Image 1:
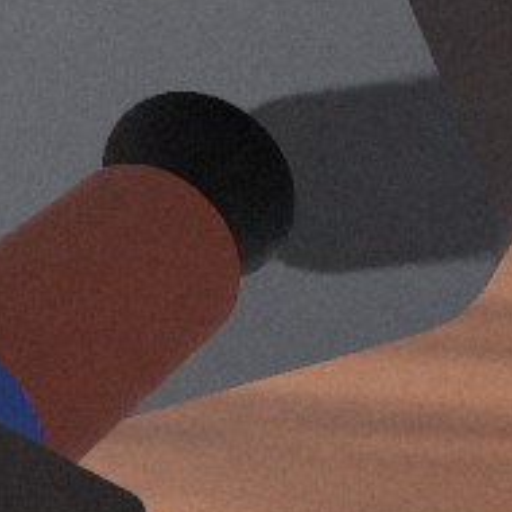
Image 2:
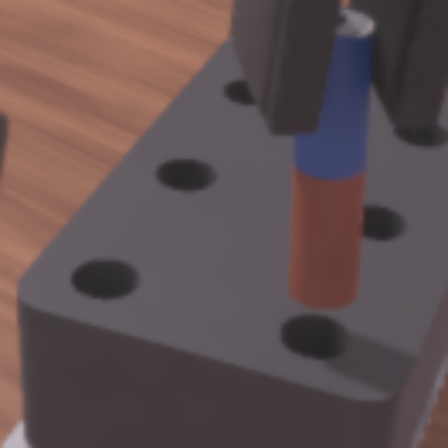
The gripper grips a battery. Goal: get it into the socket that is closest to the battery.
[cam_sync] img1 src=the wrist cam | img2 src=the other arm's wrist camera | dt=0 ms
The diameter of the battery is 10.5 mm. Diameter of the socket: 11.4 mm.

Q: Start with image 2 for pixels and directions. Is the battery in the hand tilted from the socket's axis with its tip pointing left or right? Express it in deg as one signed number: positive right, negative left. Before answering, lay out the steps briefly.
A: Tip at [322, 292]
30 mm back along its center line: [331, 113]
If it were straight, that would be at [343, 120]
The difference has a component of 13.0 px left
At about 7.18 px/mm, that's 13.0 / 7.18 = 1.8 mm
Its tail end leans asin(1.8 / 30) = 3° that way, so its tip points right
Answer: +3
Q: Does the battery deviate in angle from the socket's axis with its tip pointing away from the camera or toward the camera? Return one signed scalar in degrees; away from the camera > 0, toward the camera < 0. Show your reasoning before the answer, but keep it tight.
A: If it were straight, the battery would be seen about 54° from end-on
It's seen about 57° from end-on
Its tail end leans 57 - 54 = 3° away from the camera, so its tip points toward the camera
Answer: -3
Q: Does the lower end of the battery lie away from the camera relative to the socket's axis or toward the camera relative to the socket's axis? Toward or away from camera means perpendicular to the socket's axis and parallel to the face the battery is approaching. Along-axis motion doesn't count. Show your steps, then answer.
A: Image 2: tip at [322, 292], socket at [315, 336]
Image 1: tip at [151, 255], socket at [198, 188]
Let g be the gap along the axis, d the offset away from image 2's camera, and s the offset to the right in image 2
s ≈ 0.3 mm
In image 2 it looks 6.7 mm out along the axis: 0.79 g + 0.61 d = 6.7
In image 1 it looks 0.7 mm across the axis (right is positive): -0.98 d + 0.21 s = 0.7
Solving: g = 9.0 mm, d = -0.6 mm
Answer: toward
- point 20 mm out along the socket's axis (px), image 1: [60, 332]
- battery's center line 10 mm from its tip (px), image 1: [64, 327]
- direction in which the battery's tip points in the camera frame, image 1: [0.23, -0.47, 0.85]
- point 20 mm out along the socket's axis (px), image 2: [328, 230]
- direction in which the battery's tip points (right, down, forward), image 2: [0.05, 0.75, 0.66]
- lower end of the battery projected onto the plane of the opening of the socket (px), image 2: [316, 338]
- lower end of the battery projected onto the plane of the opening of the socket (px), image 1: [208, 194]
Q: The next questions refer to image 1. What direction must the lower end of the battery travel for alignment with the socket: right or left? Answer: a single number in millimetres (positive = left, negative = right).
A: +0.6
